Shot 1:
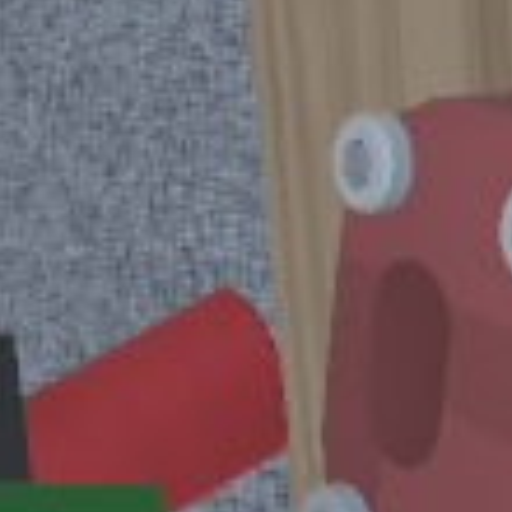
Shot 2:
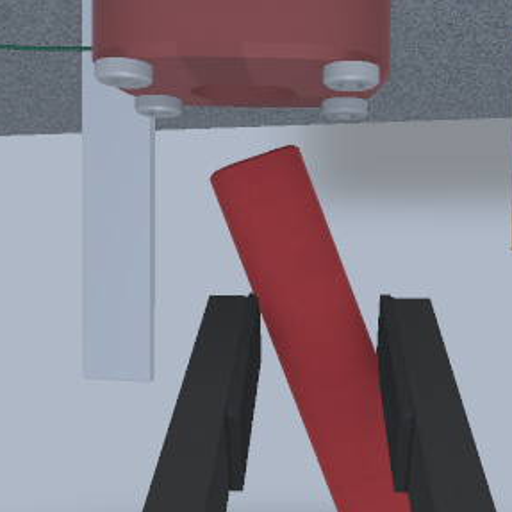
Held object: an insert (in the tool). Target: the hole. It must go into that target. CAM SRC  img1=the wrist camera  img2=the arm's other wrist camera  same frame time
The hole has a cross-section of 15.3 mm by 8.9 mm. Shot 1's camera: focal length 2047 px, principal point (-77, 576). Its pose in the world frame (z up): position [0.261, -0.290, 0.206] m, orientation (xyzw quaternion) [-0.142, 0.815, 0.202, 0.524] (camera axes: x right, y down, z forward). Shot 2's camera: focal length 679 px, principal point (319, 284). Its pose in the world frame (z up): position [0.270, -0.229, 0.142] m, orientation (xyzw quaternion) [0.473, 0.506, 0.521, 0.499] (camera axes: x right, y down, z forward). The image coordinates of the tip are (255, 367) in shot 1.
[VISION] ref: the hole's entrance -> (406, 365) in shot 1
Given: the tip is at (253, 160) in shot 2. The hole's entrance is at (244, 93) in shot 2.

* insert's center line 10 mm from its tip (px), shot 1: (138, 434)
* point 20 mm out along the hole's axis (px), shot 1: (159, 407)
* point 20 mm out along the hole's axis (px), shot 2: (243, 233)
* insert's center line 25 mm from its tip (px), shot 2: (311, 313)
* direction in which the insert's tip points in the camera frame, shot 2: [-0.35, -0.93, -0.06]
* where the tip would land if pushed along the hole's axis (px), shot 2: (253, 102)
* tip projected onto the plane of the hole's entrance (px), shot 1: (356, 350)
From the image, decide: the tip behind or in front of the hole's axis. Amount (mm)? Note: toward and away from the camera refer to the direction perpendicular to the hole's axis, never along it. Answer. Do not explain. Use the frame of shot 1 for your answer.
5.6 mm behind
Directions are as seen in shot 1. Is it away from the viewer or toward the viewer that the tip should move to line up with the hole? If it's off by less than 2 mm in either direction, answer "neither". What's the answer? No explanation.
toward
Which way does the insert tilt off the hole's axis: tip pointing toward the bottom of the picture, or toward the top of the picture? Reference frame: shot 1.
up
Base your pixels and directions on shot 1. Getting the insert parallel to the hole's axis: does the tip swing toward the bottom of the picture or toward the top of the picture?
down
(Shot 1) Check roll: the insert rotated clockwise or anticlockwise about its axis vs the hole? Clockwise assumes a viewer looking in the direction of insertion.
clockwise
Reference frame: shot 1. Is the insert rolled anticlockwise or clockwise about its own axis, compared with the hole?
clockwise
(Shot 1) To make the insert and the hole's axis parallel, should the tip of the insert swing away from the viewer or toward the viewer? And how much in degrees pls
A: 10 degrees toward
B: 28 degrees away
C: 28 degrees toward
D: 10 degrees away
D
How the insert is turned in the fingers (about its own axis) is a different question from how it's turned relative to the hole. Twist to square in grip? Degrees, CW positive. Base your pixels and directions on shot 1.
-14°
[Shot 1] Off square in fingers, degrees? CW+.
+14°
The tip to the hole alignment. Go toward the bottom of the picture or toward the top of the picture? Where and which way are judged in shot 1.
down
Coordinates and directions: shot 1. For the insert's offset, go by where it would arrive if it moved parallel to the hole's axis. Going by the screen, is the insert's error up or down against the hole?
The error is up on the screen.
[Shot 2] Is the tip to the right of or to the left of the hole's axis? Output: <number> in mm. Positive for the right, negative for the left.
1.4
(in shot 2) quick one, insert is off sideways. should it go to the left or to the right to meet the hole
to the left
